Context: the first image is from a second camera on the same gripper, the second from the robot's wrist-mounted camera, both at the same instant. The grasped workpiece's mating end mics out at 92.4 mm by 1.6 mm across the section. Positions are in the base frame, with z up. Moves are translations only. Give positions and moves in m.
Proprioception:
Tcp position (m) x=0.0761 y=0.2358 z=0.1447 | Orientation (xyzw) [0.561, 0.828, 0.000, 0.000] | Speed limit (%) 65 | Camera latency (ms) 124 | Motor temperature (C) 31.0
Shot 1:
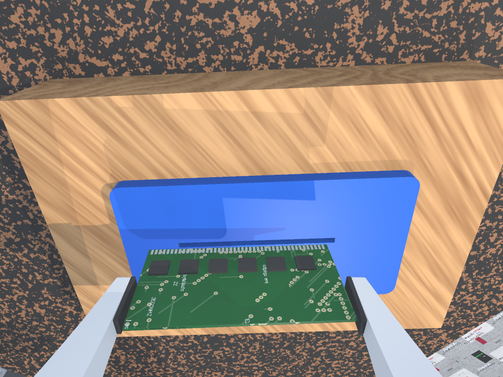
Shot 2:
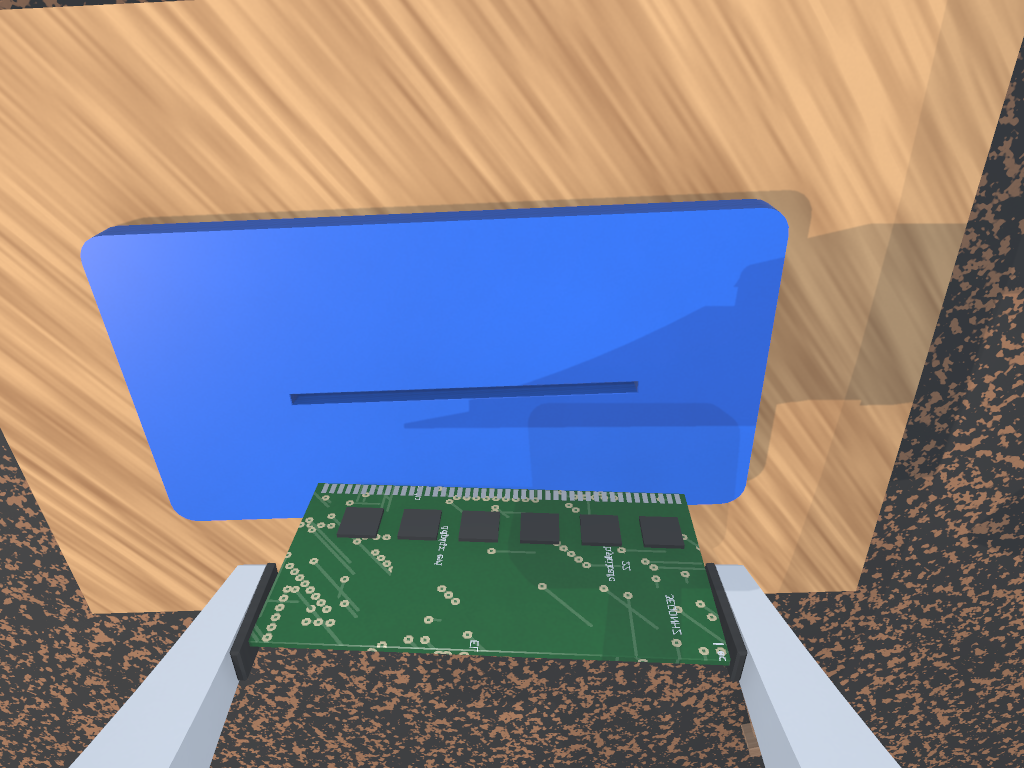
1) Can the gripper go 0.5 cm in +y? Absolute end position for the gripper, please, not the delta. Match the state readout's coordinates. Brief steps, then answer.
Now at x=0.0761 y=0.2358 z=0.1447
Move by x=0.0000 y=0.0050 z=0.0000
x: 0.0761 + 0.0000 = 0.0761
y: 0.2358 + 0.0050 = 0.2408
z: 0.1447 + 0.0000 = 0.1447
So: x=0.0761 y=0.2408 z=0.1447
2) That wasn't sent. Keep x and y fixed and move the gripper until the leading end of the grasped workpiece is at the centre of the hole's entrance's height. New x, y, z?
x=0.0761 y=0.2358 z=0.1219
